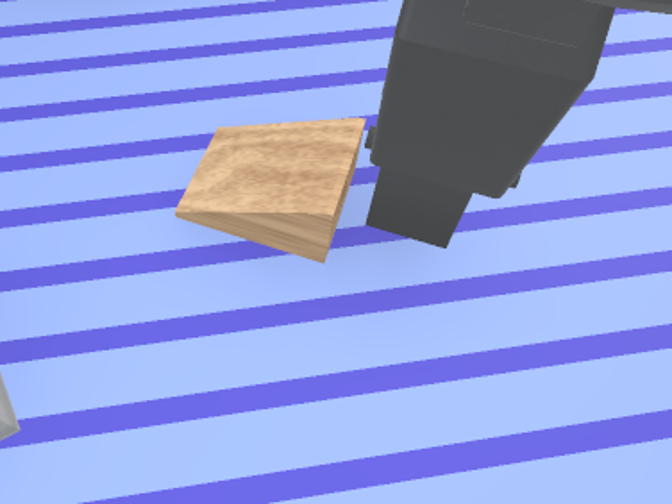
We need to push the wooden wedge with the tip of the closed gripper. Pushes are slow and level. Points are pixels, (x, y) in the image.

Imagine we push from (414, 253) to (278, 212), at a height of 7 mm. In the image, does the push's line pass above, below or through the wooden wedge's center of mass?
Below it

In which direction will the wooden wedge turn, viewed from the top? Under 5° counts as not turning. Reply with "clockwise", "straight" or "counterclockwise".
clockwise
